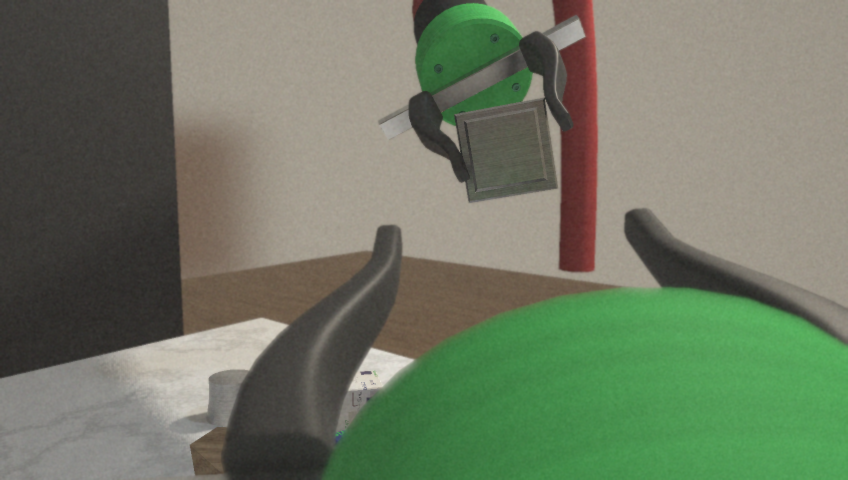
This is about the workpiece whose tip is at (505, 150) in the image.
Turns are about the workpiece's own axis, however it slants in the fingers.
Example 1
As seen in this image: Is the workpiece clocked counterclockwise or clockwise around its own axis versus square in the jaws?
clockwise

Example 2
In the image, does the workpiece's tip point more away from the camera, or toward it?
toward
